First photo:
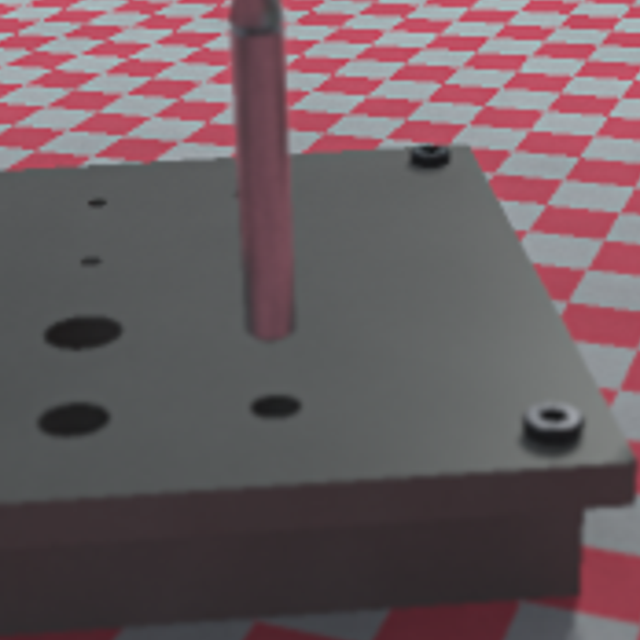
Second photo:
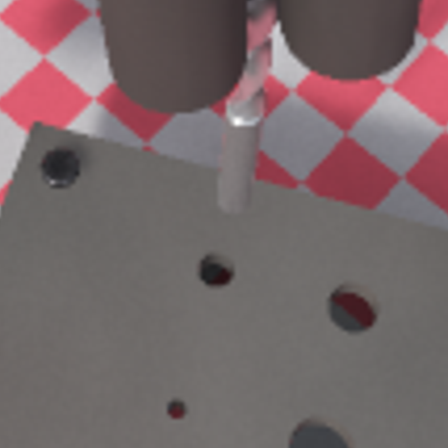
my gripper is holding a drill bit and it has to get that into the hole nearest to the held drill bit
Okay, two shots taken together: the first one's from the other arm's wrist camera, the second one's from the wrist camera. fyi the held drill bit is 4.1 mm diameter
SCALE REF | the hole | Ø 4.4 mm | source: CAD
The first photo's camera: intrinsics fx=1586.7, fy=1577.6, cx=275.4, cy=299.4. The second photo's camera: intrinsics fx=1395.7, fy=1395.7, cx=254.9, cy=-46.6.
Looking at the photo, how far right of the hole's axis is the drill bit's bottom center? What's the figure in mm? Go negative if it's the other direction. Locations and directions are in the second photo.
+1.2

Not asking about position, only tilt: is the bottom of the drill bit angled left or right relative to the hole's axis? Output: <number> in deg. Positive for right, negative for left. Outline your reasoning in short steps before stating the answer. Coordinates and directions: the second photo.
Bottom at [234, 199]
30 mm back along its center line: [248, 84]
If it were straight, that would be at [248, 84]
The difference has a component of 0.1 px left
At about 10.11 px/mm, that's 0.1 / 10.11 = 0.0 mm
Its top leans asin(0.0 / 30) = 0° that way
Answer: 0

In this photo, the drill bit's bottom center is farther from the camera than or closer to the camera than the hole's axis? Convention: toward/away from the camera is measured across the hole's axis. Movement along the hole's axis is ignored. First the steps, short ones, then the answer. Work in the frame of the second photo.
The second photo: bottom at [234, 199], hole at [216, 270]
The first photo: bottom at [270, 332], hole at [275, 406]
Let g be the gap along the axis, d the offset away from the second photo's camera, and s the offset to the right in the second photo
s ≈ 1.2 mm
In the second photo it looks 8.2 mm out along the axis: 0.33 g + 0.94 d - 0.01 s = 8.2
In the first photo it looks 5.9 mm out along the axis: 0.88 g - 0.47 d - 0.09 s = 5.9
Solving: g = 9.7 mm, d = 5.3 mm
Answer: farther

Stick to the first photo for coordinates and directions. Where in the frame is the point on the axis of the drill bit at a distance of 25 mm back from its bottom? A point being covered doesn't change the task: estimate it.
[256, 24]

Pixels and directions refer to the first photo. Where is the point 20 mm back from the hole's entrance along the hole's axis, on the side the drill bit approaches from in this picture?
[265, 186]

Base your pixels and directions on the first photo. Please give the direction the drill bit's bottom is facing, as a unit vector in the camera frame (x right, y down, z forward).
[0.04, 0.91, 0.42]

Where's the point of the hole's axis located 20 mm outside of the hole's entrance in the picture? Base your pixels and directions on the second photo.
[222, 208]

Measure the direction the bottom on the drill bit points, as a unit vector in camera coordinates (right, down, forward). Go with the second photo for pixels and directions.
[-0.06, 0.53, 0.85]

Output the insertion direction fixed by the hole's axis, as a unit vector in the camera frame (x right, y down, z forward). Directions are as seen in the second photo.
[-0.06, 0.53, 0.85]

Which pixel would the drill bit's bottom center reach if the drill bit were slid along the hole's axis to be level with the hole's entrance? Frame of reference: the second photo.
[230, 229]

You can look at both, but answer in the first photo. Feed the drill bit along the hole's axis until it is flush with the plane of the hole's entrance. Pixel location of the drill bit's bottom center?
[275, 438]

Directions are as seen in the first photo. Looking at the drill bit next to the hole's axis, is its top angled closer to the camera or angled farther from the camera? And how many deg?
0°
